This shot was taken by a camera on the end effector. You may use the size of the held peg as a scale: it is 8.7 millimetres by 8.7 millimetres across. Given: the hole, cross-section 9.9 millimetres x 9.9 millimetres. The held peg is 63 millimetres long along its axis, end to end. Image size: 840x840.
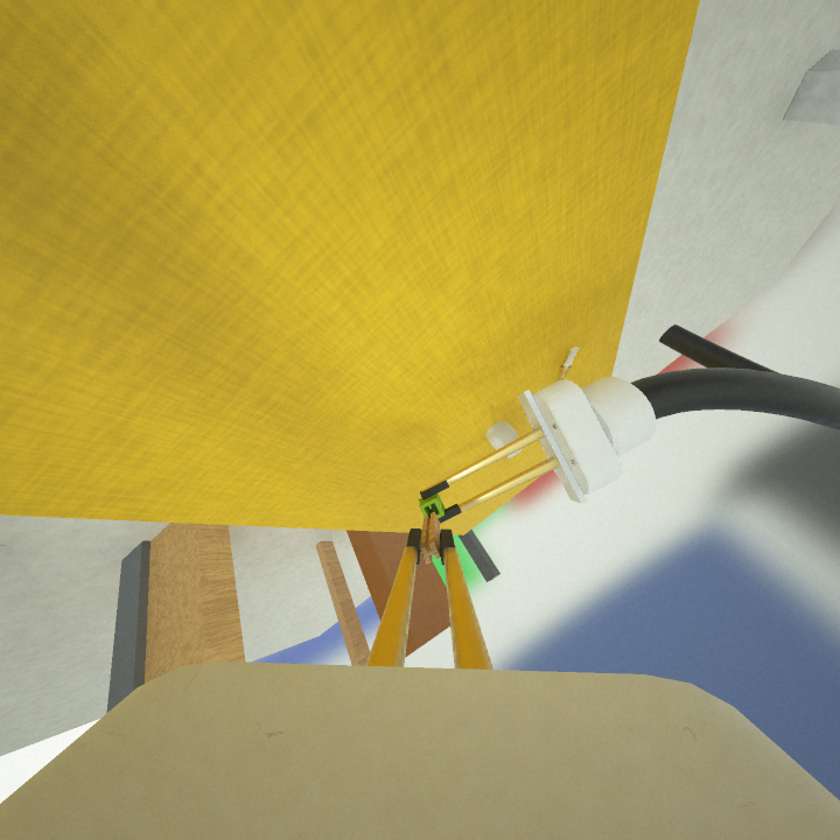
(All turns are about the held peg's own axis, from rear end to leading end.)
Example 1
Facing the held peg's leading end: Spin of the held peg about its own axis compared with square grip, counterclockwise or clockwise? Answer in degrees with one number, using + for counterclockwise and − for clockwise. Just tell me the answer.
-27
